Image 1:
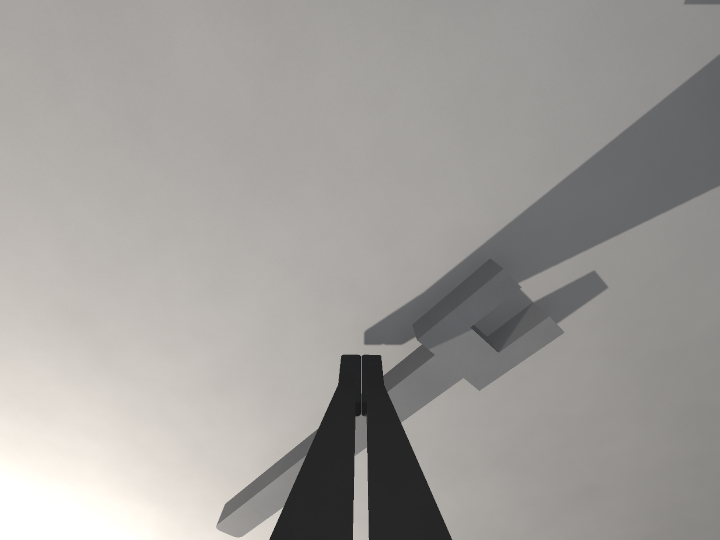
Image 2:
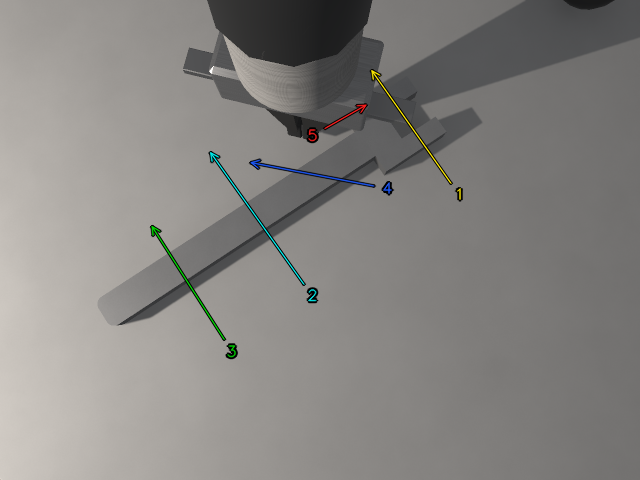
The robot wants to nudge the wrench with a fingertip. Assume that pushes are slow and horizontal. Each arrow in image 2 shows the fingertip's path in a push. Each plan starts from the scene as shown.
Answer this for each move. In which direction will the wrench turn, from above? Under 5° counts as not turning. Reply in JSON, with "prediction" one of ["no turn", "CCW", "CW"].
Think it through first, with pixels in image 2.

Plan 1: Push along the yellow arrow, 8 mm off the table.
Center of mass: (283, 199)
Path: (451, 183) to (372, 70)
Looking along the push, its line passes 101 mm right of the center of mass.
Pushing on the right turns it counterclockwise.
Answer: {"prediction": "CCW"}

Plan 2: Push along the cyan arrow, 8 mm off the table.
Center of mass: (283, 199)
Path: (304, 284) to (210, 152)
Looking along the push, its line passes 22 mm left of the center of mass.
Pushing on the left turns it clockwise.
Answer: {"prediction": "CW"}
